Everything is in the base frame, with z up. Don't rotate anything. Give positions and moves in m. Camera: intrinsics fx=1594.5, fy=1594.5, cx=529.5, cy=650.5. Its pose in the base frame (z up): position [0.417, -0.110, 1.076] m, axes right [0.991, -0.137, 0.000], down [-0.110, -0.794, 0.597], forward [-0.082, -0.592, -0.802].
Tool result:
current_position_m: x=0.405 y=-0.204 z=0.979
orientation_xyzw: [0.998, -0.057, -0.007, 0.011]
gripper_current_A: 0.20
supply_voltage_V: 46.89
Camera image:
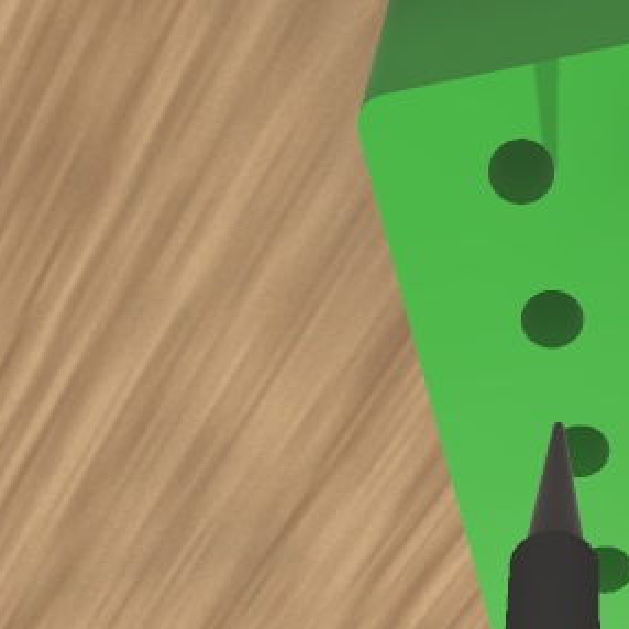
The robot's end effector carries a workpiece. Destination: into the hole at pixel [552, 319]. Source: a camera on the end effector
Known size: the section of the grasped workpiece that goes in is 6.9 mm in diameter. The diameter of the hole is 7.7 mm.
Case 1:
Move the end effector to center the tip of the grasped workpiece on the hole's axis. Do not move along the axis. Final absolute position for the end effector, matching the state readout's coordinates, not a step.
x=0.405 y=-0.196 z=0.979
